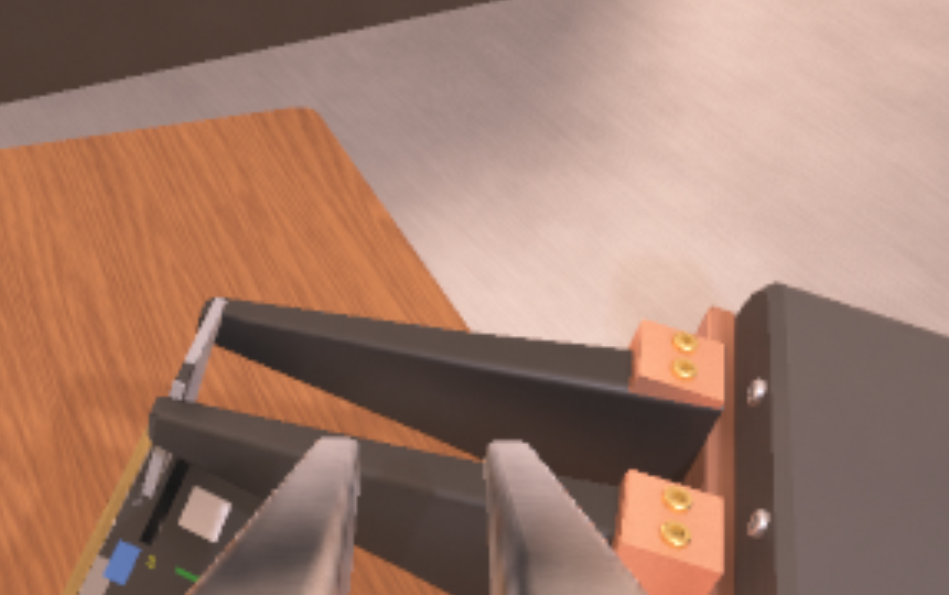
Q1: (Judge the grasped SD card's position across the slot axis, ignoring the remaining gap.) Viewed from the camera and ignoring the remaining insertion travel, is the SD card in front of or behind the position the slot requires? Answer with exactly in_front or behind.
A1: behind
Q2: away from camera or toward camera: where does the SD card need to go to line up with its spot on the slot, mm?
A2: toward camera, 8.1 mm
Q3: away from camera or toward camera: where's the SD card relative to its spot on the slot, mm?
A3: away from camera, 8.1 mm
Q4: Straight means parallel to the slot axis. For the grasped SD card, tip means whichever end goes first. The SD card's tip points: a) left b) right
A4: b
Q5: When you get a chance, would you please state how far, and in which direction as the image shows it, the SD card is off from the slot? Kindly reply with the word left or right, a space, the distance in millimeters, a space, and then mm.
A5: left 4.2 mm
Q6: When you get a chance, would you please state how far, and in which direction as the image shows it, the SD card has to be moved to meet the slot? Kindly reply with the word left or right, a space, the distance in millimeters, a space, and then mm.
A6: right 4.2 mm
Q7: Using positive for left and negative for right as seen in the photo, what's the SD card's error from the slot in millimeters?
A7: +4.2 mm
